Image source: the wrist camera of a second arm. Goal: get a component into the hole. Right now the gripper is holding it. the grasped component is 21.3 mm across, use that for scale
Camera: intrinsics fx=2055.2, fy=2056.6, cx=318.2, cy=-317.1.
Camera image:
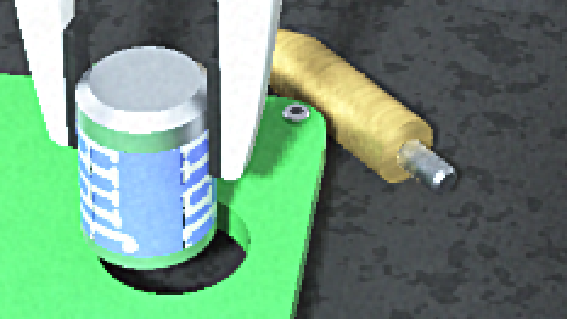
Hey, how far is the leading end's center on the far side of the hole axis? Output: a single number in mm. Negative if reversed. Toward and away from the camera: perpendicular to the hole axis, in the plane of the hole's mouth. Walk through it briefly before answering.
Leading end at (149, 233), hole at (173, 242)
Gap along the axis ≈ 1.5 mm
Pushed straight in, it lands at (149, 241)
Its miss has a component of 1.9 px away from the camera
Scale that way ≈ 4.16 px/mm
Offset = 1.9 / 4.16 = 0.5 mm
So: 0.5

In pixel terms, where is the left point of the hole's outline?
(96, 246)

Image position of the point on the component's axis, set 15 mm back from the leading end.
(147, 156)

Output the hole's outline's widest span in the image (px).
154

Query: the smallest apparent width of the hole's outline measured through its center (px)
101

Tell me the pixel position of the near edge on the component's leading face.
(150, 270)

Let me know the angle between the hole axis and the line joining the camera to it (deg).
50

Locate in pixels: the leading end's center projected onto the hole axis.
(173, 234)

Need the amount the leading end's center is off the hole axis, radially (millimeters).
3.7
